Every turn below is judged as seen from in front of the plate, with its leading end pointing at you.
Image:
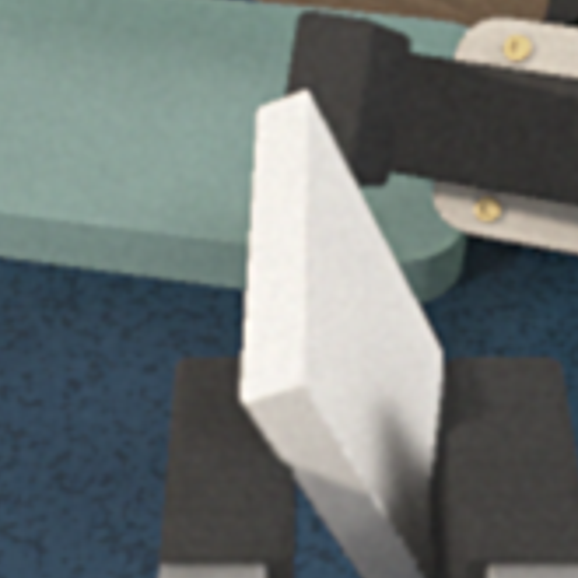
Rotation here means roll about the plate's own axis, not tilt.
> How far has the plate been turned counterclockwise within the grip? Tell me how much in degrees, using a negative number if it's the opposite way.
-24
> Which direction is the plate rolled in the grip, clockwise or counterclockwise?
Clockwise
